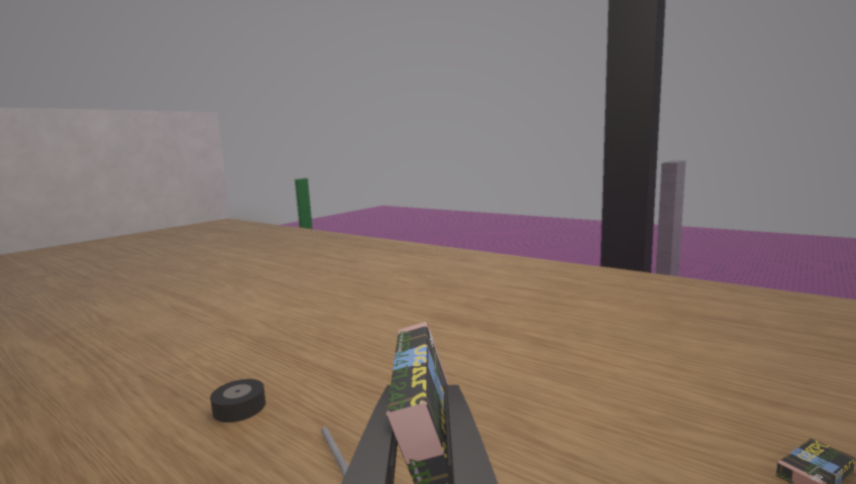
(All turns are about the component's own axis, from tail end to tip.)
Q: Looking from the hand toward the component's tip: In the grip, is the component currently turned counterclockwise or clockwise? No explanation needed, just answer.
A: counterclockwise
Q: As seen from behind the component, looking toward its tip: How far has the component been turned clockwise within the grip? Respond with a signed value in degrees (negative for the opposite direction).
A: -18
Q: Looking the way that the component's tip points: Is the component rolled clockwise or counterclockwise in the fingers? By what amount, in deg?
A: 18 degrees counterclockwise
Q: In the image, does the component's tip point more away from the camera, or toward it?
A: away
